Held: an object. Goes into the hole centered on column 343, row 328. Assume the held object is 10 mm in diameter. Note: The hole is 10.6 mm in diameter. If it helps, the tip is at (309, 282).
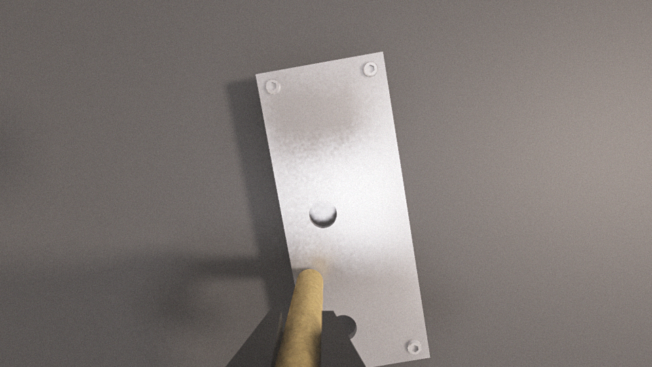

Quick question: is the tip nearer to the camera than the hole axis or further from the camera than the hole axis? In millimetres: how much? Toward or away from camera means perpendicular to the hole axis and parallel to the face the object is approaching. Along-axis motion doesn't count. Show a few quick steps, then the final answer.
Tip at (309, 282), hole at (343, 328)
Gap along the axis ≈ 1.6 mm
Pushed straight in, it lands at (310, 280)
Its miss has a component of 48.2 px nearer to the camera
Scale that way ≈ 2.53 px/mm
Offset = 48.2 / 2.53 = 19.1 mm
So: 19.1 mm nearer

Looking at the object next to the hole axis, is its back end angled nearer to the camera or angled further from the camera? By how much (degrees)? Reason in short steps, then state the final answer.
If it were straight, the object would be seen about 20° from end-on
It's seen about 18° from end-on
Its back end leans 20 - 18 = 2° nearer to the camera, so its tip points further from the camera
So: 2 degrees nearer

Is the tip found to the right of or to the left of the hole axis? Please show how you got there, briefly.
Tip at (309, 282), hole at (343, 328)
Gap along the axis ≈ 1.6 mm
Pushed straight in, it lands at (310, 280)
Its miss has a component of 32.3 px to the left
Scale that way ≈ 2.61 px/mm
Offset = 32.3 / 2.61 = 12.4 mm
So: Left
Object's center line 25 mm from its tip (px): (306, 308)
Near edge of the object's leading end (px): (309, 268)
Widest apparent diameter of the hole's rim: 28 px
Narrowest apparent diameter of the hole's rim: 26 px
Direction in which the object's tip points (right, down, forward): [0.00, -0.06, 1.00]
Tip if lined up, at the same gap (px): (343, 330)
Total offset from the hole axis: 22.7 mm
